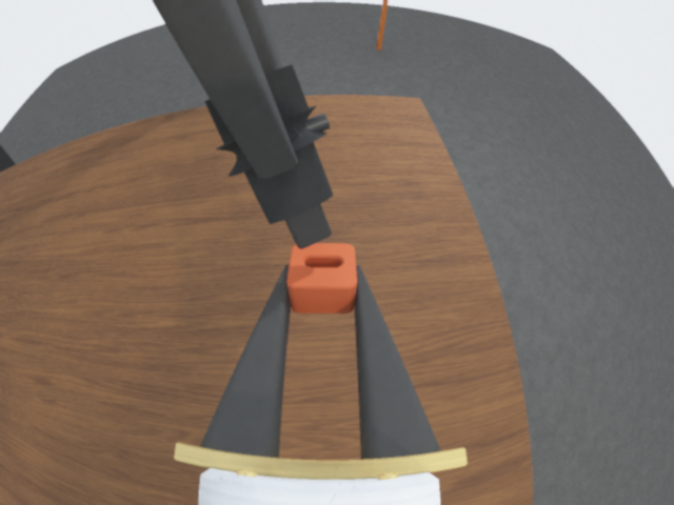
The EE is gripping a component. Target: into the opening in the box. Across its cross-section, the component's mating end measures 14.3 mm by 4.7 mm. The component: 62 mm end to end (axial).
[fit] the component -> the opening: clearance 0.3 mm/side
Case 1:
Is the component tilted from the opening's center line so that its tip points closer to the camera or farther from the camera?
Closer
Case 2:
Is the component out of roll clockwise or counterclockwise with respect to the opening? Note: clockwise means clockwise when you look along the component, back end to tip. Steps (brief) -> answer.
Across its tip, its midline runs from (299, 247) to (331, 233)
Matched to the opening, that would run from (298, 245) to (331, 235)
So it's rolled about 18° counterclockwise
Final answer: Counterclockwise
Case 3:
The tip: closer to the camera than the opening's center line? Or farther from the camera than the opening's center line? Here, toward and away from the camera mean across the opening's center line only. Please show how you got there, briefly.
Tip at (315, 240), opening at (323, 261)
Gap along the axis ≈ 8.5 mm
Pushed straight in, it lands at (315, 256)
Its miss has a component of 4.9 px farther from the camera
Scale that way ≈ 1.77 px/mm
Offset = 4.9 / 1.77 = 2.8 mm
Final answer: Farther
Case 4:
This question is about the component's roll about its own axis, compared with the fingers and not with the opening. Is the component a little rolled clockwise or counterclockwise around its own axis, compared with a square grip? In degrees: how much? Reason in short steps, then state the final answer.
Across its tip, its midline runs from (299, 247) to (331, 233)
Square in the fingers, that would run from (298, 245) to (331, 235)
So it's rolled about 18° counterclockwise
Final answer: Counterclockwise, 18°
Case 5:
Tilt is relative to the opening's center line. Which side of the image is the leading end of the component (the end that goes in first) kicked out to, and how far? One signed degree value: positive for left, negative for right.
-19°
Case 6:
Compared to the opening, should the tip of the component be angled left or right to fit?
Left.
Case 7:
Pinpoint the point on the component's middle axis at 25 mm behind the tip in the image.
(289, 182)
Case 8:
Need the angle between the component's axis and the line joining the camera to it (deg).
62°
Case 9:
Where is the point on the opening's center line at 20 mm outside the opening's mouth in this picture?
(322, 220)
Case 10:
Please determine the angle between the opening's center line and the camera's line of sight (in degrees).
45°
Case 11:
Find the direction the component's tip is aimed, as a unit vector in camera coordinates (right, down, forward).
[0.32, 0.78, 0.54]
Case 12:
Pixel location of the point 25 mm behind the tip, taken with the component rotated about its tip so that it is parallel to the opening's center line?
(313, 183)
